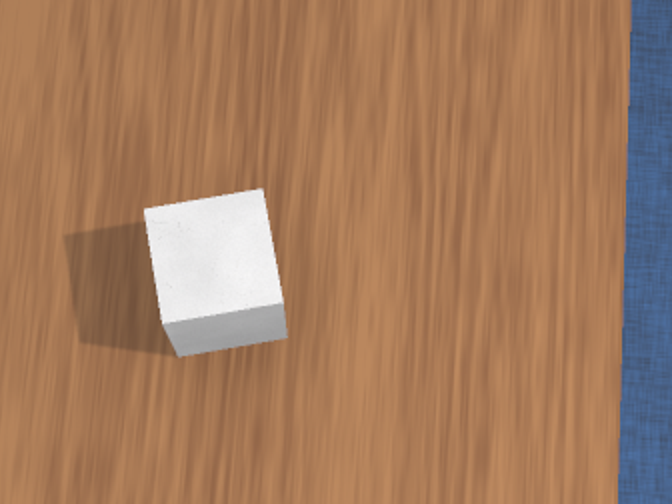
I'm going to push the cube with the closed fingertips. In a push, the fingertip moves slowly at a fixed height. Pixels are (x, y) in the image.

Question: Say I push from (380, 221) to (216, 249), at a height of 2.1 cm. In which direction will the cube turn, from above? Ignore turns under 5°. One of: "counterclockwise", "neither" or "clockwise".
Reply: counterclockwise

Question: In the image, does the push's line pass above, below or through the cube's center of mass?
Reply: Above it

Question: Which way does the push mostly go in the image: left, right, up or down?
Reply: left
